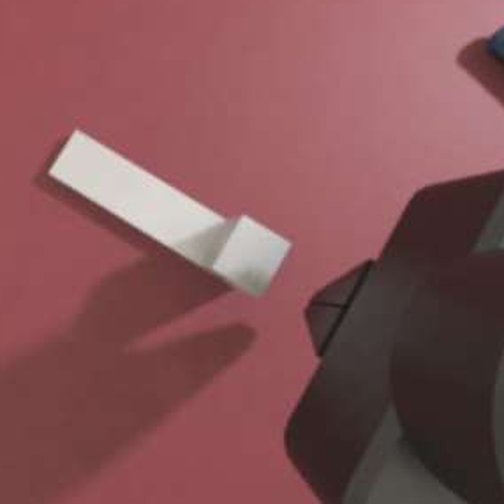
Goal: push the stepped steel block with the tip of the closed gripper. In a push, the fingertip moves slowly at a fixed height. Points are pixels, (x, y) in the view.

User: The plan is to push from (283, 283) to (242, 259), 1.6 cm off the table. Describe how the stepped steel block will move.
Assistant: It slides along with almost no turn.
